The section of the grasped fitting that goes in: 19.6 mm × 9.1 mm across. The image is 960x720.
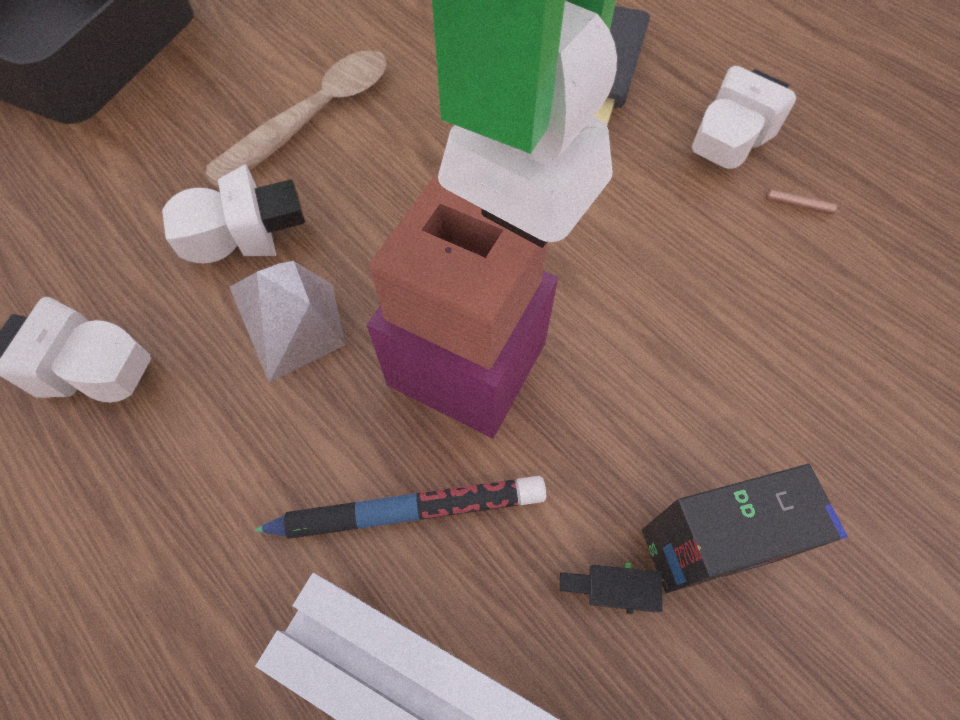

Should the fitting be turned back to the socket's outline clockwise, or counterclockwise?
counterclockwise
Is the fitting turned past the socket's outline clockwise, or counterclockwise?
clockwise
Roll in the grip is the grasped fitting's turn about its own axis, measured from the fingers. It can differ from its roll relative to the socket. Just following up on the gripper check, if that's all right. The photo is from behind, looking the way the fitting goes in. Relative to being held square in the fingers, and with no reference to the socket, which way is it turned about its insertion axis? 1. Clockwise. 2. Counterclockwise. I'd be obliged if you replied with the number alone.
1
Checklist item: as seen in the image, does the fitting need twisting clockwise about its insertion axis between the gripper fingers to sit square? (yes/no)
No
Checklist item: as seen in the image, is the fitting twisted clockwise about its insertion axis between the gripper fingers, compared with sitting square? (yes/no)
Yes
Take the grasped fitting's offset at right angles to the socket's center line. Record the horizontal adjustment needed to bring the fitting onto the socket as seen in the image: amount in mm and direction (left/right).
16.8 mm left
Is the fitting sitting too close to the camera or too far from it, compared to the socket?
Too close
